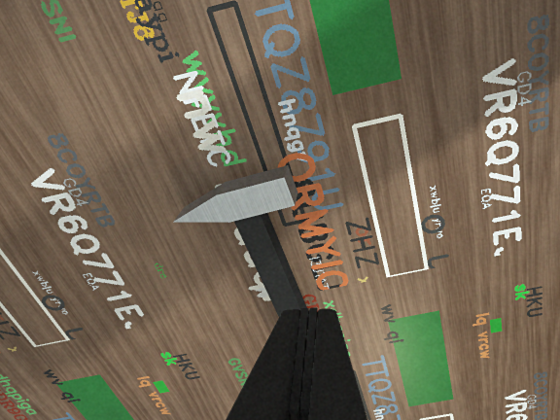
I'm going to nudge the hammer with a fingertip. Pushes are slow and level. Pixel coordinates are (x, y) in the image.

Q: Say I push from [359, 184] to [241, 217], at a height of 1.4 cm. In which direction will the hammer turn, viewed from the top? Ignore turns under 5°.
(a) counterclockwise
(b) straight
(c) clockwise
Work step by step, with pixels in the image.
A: In the image, it goes mostly left.
The center of mass is at [250, 210].
The push's line passes through the center of mass.
Pushing left, through the center of mass, slides it with almost no turn.
Answer: b
